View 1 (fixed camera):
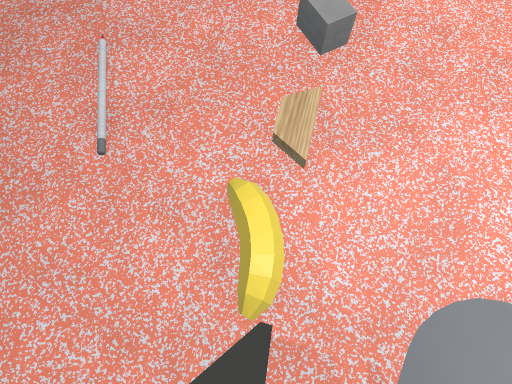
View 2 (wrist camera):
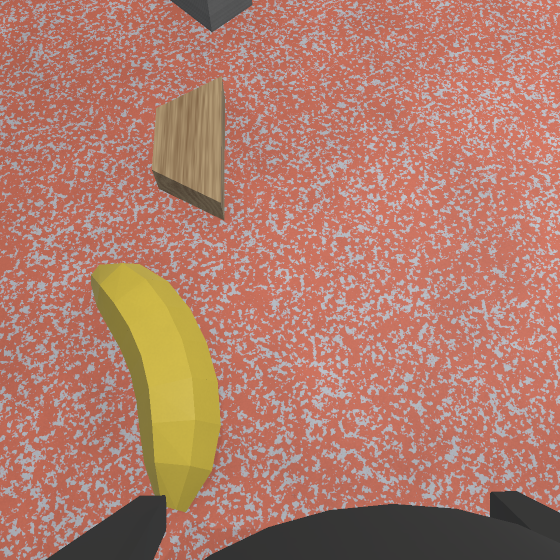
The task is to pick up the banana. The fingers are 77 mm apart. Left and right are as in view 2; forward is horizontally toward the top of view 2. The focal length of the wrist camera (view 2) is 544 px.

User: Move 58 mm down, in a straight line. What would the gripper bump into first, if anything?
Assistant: Nothing

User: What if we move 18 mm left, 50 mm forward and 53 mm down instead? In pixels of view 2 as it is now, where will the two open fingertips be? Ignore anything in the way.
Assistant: [157, 365] and [368, 363]
